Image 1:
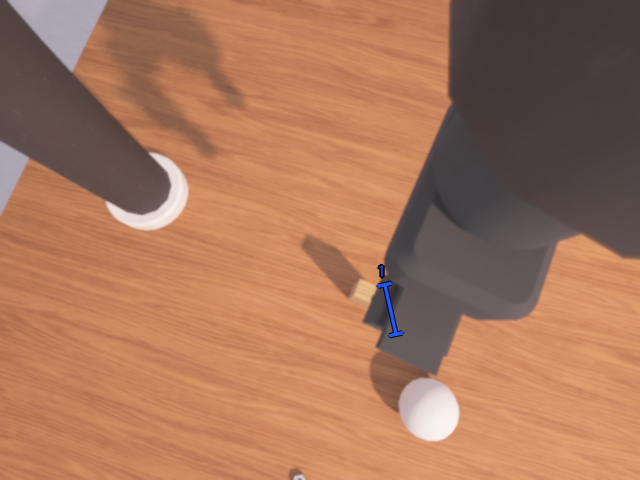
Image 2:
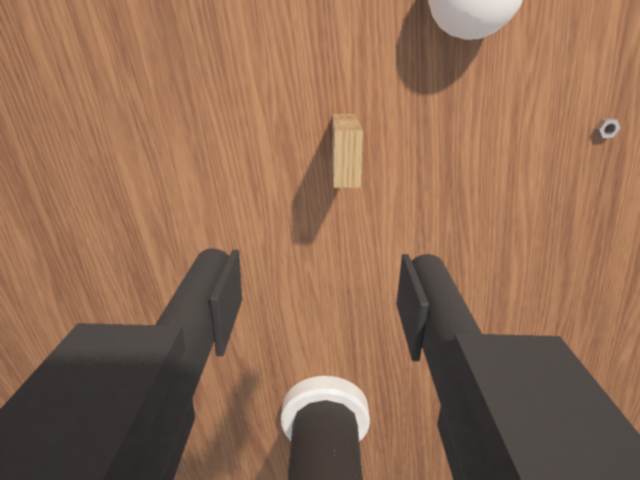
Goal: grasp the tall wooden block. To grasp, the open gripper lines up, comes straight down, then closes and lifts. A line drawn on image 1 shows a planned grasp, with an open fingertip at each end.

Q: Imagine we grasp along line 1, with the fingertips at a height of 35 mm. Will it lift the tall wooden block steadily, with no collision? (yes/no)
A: no

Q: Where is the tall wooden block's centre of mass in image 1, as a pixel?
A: (369, 296)
